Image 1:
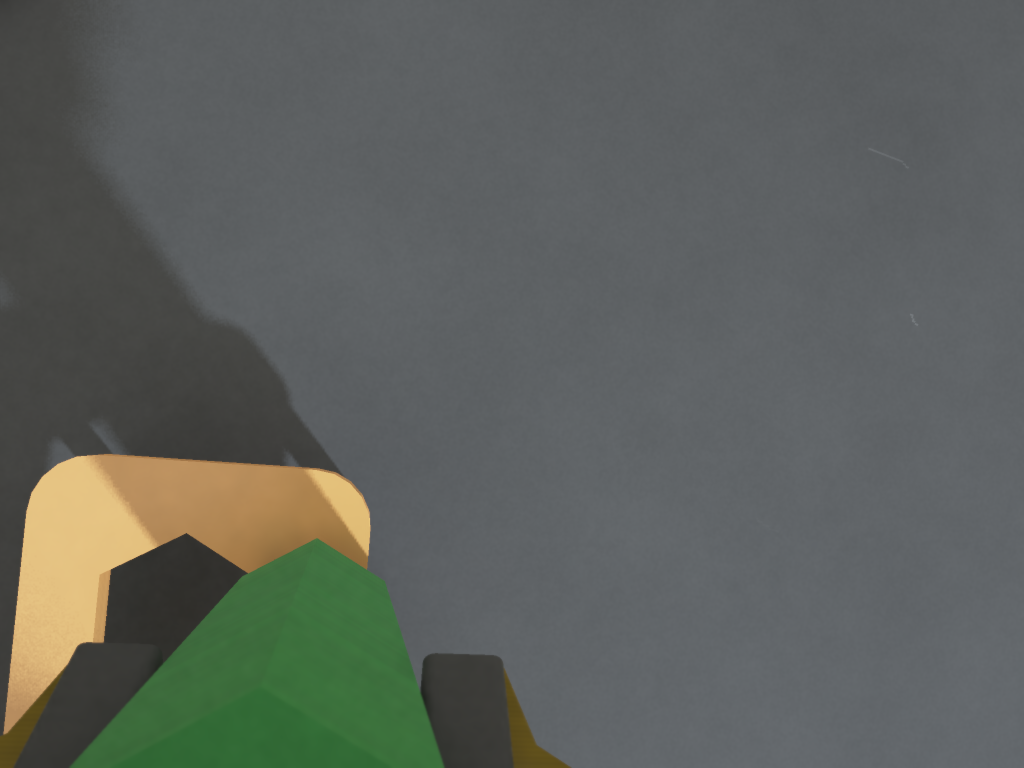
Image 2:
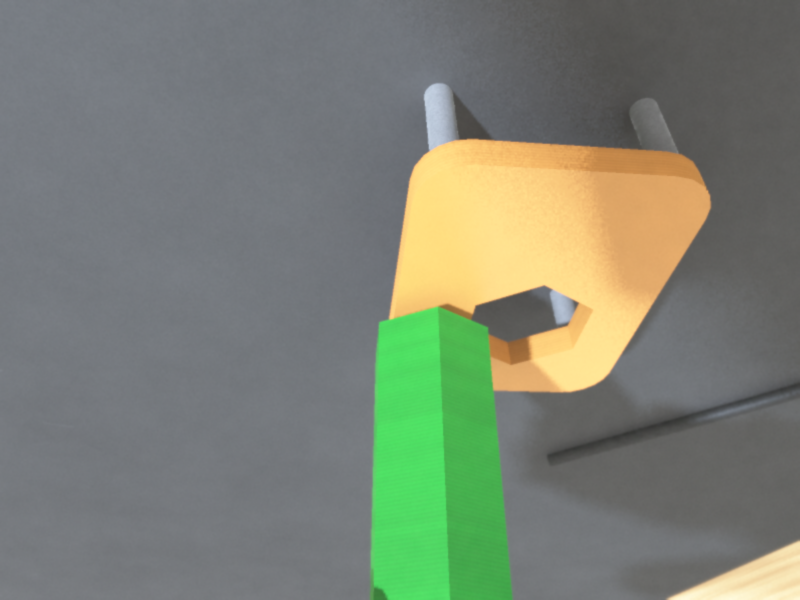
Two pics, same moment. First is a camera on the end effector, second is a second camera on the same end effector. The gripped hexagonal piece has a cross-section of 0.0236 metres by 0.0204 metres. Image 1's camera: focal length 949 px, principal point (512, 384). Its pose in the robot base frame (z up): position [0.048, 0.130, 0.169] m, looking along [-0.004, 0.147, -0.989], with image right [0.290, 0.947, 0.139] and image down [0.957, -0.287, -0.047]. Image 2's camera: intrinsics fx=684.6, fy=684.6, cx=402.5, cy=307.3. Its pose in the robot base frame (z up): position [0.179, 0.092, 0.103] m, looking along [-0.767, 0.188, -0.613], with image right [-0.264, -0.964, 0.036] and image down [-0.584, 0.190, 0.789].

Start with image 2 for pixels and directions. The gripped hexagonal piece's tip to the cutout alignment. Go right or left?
Right
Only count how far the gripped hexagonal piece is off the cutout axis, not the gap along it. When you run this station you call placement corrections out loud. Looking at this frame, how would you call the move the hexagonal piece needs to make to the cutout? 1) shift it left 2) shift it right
2
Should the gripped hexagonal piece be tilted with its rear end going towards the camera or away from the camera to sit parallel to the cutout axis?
Towards
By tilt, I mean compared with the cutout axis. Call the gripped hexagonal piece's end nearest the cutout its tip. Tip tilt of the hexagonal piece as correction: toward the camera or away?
As correction, the tip should be tilted 2° away from the camera.
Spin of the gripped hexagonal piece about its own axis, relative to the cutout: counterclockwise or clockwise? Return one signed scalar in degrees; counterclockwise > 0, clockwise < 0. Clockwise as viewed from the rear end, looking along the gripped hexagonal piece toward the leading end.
1
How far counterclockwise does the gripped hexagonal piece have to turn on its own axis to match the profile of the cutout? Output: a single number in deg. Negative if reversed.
-1
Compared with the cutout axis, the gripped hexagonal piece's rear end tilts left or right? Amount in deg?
Left, 2 degrees
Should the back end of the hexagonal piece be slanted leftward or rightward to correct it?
It should be slanted rightward.
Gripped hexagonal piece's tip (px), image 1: (311, 619)
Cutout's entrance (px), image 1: (177, 625)
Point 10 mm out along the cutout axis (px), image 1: (162, 640)
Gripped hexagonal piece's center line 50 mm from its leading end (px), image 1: (291, 708)
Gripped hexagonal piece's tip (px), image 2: (430, 342)
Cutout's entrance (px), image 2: (526, 328)
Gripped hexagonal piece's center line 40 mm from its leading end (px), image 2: (436, 551)
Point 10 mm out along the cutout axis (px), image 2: (534, 371)
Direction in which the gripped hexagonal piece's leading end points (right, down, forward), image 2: [0.00, -0.81, 0.59]
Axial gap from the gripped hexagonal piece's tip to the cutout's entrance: 2.5 mm
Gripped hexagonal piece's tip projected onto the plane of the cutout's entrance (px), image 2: (429, 331)
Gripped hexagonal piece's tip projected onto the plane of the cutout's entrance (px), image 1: (312, 616)
